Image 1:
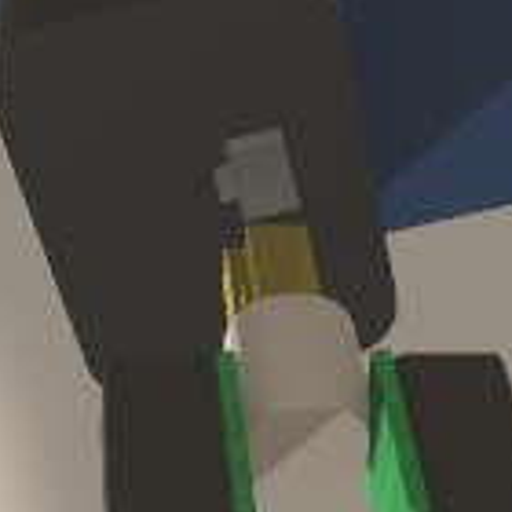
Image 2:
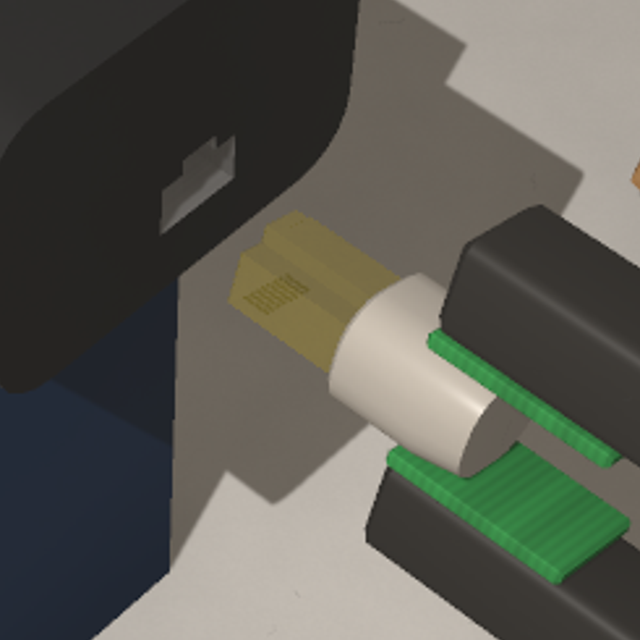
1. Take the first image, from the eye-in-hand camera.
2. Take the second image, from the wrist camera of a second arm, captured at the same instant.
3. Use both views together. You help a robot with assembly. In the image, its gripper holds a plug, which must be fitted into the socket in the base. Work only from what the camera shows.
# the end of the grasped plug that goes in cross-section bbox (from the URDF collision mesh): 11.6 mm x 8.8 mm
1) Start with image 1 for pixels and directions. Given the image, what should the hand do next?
Turn the plug 16 degrees counterclockwise, as seen from its back end. Shift the plug 0.6 mm right and 3.4 mm toward the camera. Then guide it straight in.
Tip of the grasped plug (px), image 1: [272, 264]
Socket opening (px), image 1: [262, 175]
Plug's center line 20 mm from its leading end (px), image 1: [292, 379]
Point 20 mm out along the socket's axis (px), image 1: [280, 277]
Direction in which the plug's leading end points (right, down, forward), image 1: [-0.01, -0.65, 0.76]
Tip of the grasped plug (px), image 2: [267, 258]
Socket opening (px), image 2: [198, 184]
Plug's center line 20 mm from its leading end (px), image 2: [412, 358]
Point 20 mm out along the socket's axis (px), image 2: [337, 280]
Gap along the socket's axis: 13.1 mm
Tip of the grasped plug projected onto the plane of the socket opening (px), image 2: [177, 195]
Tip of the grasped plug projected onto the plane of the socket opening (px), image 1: [261, 199]
